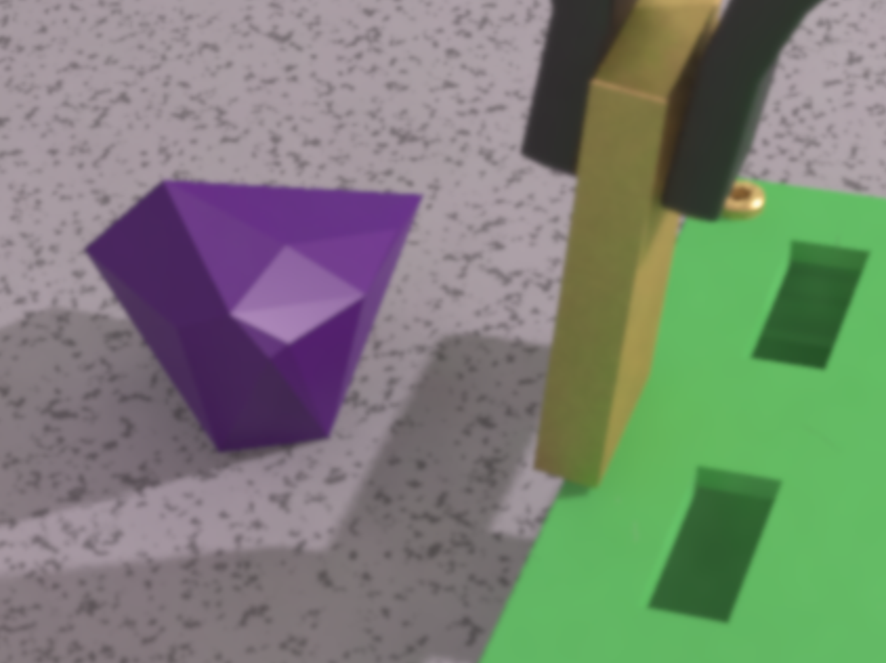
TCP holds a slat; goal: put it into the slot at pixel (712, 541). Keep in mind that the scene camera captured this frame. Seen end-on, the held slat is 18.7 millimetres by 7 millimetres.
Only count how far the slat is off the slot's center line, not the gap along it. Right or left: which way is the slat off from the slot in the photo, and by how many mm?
Left, 11.7 mm

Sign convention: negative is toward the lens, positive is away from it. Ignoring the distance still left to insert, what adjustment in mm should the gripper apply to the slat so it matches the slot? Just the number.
-17.5

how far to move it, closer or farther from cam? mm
closer, 17.5 mm

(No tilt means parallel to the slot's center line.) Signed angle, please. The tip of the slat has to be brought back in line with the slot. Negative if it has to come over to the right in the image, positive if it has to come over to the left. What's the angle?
-10°

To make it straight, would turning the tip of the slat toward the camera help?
Yes

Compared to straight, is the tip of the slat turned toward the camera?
No

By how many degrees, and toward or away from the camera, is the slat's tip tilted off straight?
2 degrees, away from the camera.
